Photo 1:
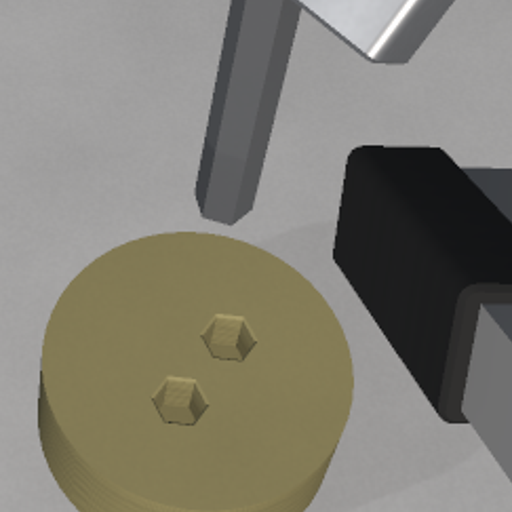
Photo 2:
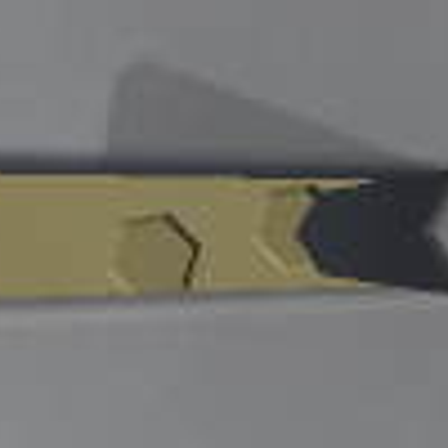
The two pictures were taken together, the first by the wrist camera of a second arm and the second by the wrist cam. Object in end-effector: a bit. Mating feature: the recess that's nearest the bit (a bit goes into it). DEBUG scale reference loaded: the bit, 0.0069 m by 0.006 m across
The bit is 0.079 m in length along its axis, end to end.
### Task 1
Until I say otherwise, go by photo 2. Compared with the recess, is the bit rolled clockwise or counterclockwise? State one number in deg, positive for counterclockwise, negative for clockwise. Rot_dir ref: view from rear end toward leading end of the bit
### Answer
-11.9

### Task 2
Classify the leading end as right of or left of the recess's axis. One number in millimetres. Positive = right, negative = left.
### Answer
-0.6

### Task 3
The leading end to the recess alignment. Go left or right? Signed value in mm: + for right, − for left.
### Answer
0.6

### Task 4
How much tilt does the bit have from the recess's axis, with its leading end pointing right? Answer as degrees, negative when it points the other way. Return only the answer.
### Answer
-0.1

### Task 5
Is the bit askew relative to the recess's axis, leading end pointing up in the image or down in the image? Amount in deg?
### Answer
up, 0.2°

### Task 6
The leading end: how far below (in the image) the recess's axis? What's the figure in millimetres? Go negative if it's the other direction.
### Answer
0.7

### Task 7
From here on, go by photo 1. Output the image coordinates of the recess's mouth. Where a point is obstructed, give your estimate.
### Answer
(180, 400)

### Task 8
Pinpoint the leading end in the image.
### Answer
(222, 202)

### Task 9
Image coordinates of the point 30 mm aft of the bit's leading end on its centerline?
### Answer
(257, 45)

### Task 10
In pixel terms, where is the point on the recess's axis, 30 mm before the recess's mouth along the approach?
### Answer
(204, 294)

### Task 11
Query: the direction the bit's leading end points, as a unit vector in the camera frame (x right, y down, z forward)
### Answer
[0.03, 0.56, 0.83]

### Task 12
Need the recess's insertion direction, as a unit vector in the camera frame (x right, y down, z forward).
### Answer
[0.02, 0.56, 0.83]

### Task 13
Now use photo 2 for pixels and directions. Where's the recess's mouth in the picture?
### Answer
(299, 227)

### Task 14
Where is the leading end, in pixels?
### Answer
(343, 233)

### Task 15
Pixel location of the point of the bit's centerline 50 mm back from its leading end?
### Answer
(426, 232)

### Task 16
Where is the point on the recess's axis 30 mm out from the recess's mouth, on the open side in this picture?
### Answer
(328, 225)

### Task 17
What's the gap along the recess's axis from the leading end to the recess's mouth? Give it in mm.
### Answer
50.1 mm

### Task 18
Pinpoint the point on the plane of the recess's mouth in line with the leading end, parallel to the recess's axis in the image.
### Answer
(292, 235)

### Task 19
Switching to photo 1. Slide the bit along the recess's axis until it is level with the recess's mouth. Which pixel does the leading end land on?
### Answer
(179, 394)

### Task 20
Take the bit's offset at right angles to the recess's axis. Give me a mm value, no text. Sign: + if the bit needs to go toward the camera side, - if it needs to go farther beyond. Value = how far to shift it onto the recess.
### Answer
0.9

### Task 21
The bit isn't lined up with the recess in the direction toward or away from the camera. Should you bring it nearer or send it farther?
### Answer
Nearer
